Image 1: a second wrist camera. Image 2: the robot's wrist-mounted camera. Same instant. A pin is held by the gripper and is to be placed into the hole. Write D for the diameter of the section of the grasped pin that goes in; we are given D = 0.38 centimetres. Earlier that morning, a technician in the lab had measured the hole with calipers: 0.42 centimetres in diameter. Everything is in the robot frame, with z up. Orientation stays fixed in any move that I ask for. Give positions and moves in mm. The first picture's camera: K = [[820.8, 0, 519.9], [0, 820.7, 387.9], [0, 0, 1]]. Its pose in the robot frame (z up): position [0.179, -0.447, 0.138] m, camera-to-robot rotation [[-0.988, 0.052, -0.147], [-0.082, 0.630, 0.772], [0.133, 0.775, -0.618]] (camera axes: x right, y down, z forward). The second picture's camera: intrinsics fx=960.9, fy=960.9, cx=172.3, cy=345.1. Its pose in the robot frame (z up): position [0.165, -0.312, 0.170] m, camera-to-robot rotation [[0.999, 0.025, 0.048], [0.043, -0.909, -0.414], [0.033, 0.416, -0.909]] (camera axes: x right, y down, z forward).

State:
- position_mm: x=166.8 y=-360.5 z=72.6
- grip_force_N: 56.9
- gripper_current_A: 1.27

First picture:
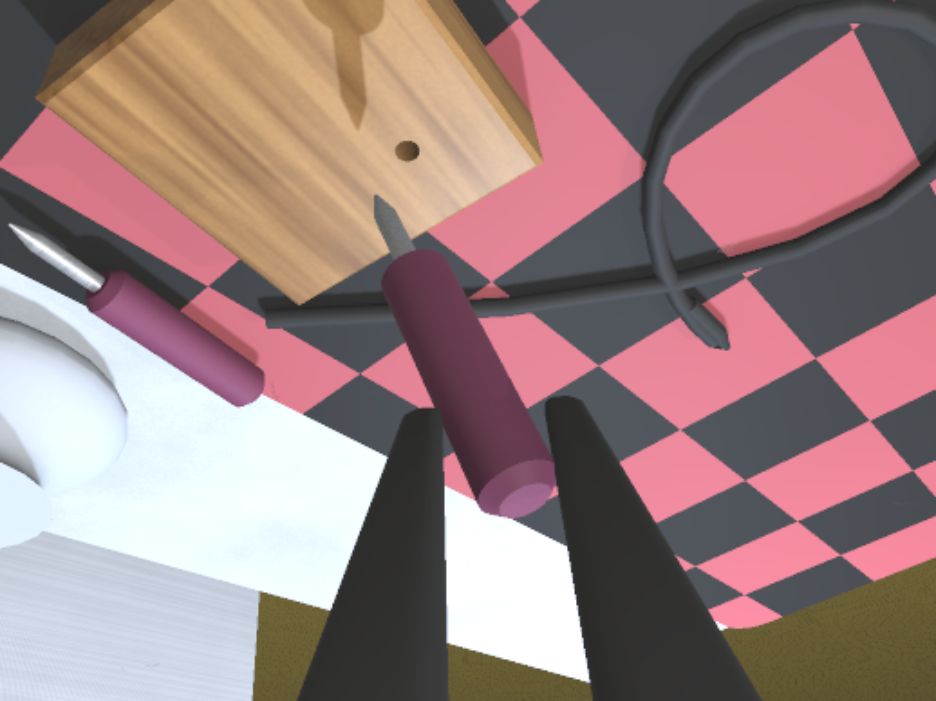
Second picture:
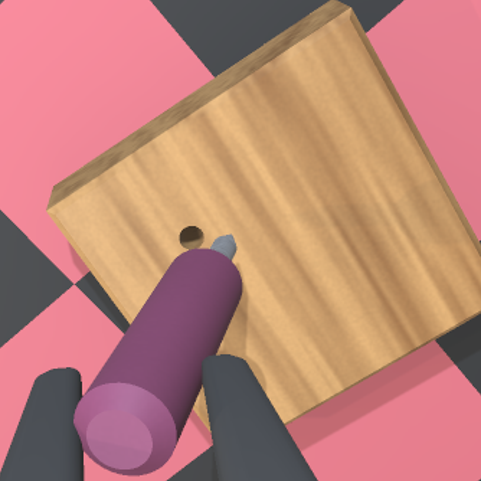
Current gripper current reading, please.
1.27 A
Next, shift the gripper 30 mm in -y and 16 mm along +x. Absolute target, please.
x=182.8 y=-390.5 z=72.6
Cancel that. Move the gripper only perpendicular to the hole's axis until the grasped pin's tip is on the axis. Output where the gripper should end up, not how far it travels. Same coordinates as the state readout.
x=161.1 y=-363.6 z=72.6
